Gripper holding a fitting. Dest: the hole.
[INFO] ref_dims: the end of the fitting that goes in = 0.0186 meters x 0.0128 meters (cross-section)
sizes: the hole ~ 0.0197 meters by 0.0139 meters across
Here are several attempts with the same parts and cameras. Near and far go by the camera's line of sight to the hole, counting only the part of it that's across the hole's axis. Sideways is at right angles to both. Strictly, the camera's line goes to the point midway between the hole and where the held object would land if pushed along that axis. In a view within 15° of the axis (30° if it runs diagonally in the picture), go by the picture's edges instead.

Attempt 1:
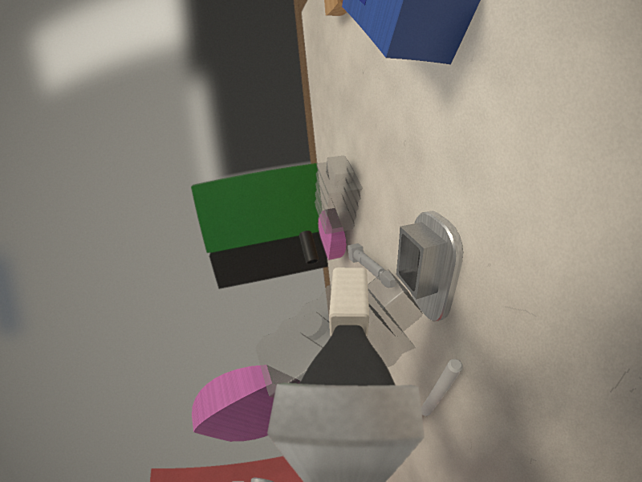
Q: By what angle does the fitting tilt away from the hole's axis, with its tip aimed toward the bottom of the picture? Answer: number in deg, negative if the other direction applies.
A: -25

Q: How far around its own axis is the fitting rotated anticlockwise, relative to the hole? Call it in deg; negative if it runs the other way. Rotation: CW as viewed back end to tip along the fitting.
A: -4

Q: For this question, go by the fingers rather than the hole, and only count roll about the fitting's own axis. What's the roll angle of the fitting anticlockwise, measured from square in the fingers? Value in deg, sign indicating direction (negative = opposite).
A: 2

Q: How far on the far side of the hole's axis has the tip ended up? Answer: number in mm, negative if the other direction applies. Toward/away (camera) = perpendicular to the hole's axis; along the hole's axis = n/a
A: -11
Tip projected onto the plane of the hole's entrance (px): (428, 285)
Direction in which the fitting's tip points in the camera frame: [0.77, -0.63, -0.03]

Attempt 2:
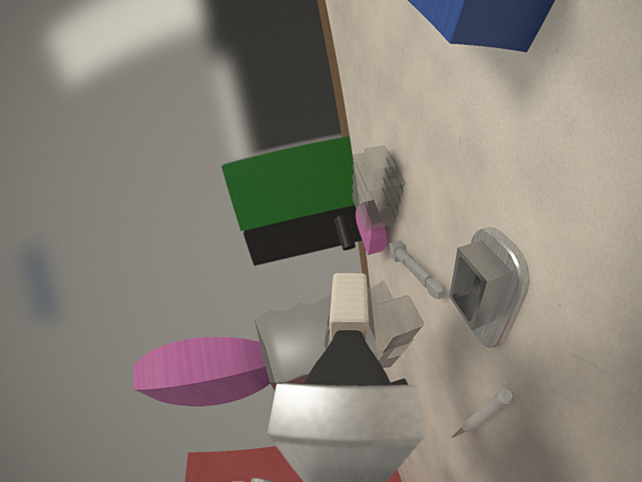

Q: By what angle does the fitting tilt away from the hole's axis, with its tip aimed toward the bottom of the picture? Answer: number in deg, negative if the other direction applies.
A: -3

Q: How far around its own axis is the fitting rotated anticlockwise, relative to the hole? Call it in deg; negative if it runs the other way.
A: -16

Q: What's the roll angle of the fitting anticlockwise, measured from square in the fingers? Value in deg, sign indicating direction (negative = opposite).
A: -16

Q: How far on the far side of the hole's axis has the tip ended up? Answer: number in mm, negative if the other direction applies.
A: 18
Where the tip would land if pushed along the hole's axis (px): (448, 306)
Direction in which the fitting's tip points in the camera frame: [0.94, -0.21, 0.25]

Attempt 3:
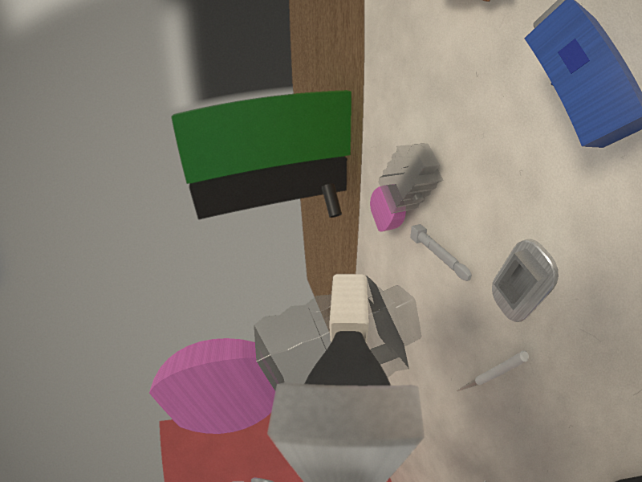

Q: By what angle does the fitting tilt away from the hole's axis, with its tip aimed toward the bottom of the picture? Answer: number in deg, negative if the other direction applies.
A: -6

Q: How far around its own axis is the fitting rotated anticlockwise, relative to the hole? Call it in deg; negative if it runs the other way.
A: 29

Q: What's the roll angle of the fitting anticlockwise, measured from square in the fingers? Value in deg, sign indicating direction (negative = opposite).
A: 17

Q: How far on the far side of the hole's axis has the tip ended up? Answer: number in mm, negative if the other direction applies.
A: -4
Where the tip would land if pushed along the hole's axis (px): (515, 268)
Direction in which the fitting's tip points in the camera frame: [0.92, -0.36, 0.16]

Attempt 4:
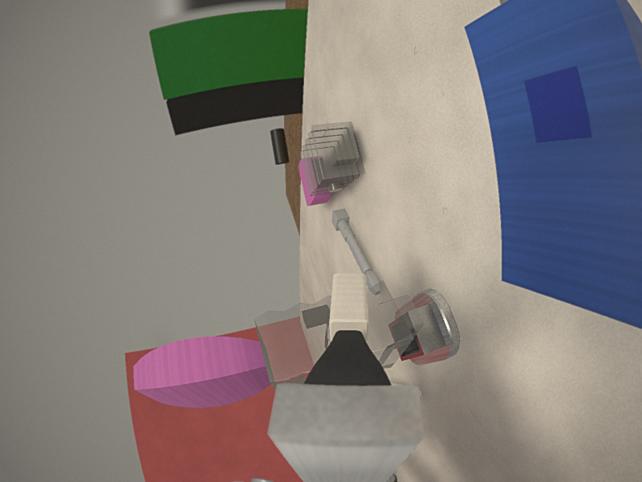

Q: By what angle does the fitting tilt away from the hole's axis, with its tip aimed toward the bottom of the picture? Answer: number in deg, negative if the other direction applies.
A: 0

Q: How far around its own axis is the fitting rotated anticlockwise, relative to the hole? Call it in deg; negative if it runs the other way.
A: 14

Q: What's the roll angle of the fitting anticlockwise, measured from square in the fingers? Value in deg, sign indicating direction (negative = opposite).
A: -15

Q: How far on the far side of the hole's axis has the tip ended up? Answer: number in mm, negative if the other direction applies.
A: -10
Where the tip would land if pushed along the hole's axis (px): (409, 319)
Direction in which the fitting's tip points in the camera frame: [0.94, -0.21, 0.25]

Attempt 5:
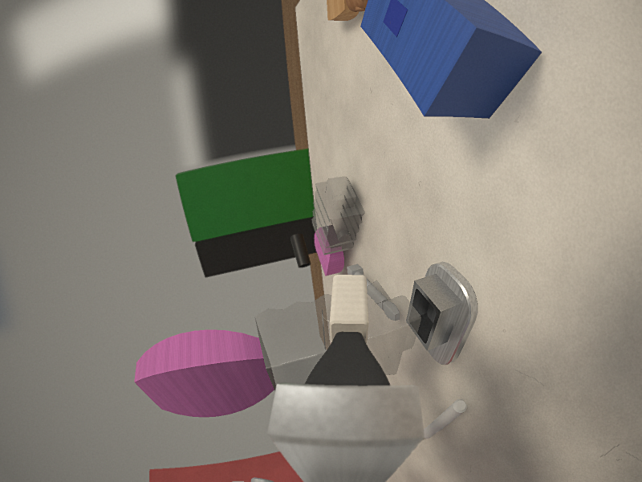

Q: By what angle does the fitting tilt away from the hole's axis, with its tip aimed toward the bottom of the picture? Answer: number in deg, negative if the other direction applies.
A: 0

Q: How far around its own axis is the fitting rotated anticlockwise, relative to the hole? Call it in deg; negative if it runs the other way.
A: 0

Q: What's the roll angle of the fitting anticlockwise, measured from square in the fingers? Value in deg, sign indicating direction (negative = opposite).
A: 0

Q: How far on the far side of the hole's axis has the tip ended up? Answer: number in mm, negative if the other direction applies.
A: 0
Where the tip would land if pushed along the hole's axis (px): (421, 317)
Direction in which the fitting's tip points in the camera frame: [0.94, -0.21, 0.25]

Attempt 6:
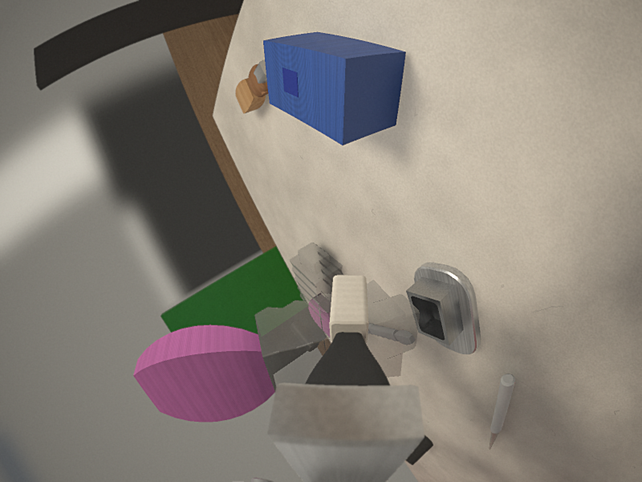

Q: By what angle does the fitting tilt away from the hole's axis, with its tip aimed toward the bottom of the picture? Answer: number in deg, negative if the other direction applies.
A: 20

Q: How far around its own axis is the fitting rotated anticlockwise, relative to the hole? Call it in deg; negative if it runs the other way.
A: -11

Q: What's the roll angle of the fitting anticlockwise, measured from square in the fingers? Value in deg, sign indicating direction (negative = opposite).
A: 11

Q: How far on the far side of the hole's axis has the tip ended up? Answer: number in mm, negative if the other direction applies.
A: -4
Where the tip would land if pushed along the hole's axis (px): (424, 307)
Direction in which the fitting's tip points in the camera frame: [0.94, -0.21, 0.25]

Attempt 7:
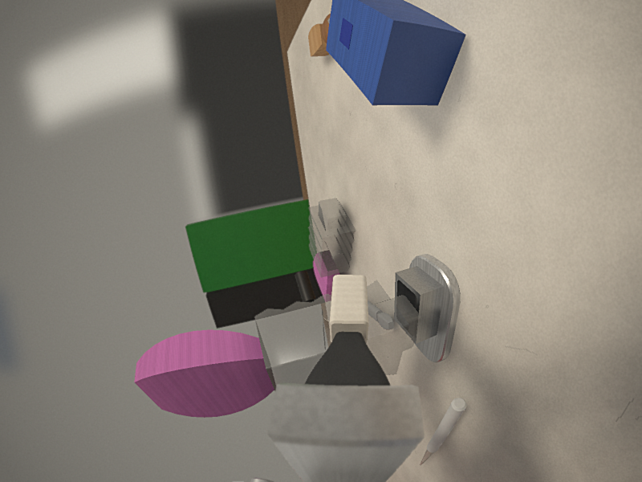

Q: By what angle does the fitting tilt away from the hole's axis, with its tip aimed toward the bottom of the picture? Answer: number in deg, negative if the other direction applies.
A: 0

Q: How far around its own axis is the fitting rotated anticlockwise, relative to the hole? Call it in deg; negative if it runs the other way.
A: -11

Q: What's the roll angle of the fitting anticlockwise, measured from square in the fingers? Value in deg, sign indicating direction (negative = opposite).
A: 0

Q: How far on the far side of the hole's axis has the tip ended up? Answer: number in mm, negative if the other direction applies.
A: -2
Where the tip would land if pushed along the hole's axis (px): (411, 320)
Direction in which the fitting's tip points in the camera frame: [0.94, -0.21, 0.25]

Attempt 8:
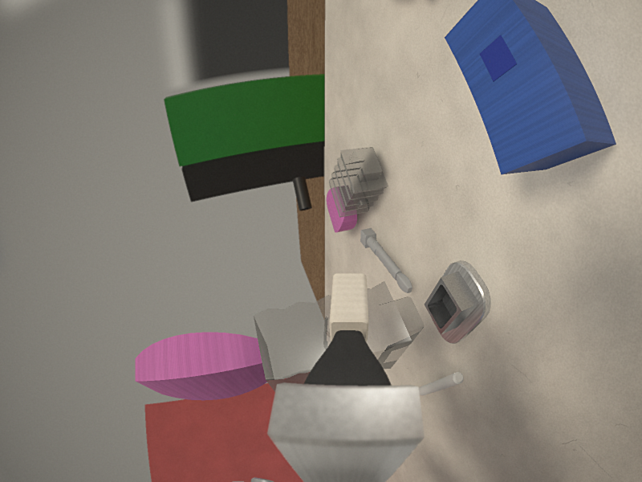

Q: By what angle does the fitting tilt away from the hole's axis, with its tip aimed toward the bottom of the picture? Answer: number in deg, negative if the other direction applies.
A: 2

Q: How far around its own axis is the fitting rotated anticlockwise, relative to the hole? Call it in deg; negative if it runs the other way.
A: -1

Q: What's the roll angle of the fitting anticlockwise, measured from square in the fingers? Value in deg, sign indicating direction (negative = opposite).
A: -16

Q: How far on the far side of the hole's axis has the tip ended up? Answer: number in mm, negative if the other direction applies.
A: -14
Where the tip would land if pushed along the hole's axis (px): (458, 302)
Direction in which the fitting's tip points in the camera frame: [0.96, -0.19, 0.20]
